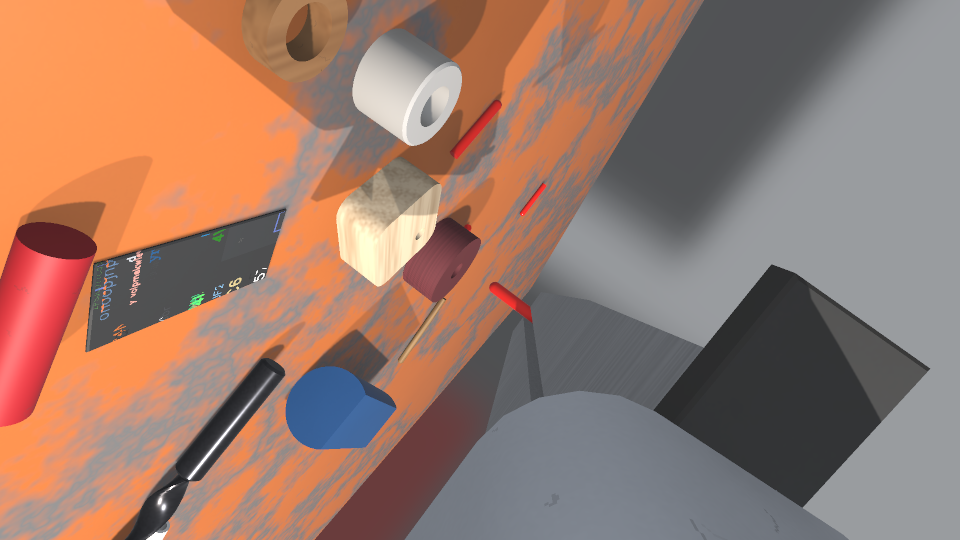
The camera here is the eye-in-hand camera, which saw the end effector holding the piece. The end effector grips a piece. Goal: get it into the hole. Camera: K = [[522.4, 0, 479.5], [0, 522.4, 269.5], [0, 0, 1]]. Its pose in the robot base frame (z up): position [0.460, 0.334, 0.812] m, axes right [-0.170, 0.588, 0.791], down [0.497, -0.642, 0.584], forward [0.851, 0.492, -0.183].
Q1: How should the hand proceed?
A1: It's lined up and straight, so slide it straight in.

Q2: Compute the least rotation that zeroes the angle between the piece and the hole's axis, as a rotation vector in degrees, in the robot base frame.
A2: [0, 0, 0]

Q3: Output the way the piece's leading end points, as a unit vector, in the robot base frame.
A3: [0.00, 0.01, -1.00]

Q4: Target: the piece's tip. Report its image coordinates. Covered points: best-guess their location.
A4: (490, 284)

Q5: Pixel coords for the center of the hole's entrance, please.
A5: (420, 233)

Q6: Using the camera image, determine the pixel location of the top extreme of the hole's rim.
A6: (424, 228)

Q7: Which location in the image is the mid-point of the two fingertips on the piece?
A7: (534, 315)

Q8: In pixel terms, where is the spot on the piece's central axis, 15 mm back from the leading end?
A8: (522, 308)

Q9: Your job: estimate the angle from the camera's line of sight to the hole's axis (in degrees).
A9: 72°

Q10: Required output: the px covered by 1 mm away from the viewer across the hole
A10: 0.8

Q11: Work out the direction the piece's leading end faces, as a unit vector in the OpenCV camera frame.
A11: [-0.79, -0.59, 0.19]

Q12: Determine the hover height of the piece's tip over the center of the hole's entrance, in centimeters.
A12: 3.34 cm

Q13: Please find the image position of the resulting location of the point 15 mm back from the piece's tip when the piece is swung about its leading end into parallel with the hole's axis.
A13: (522, 308)

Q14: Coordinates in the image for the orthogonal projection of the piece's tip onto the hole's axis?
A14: (489, 285)

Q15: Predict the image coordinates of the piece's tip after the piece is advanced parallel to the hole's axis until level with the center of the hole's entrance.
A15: (421, 232)
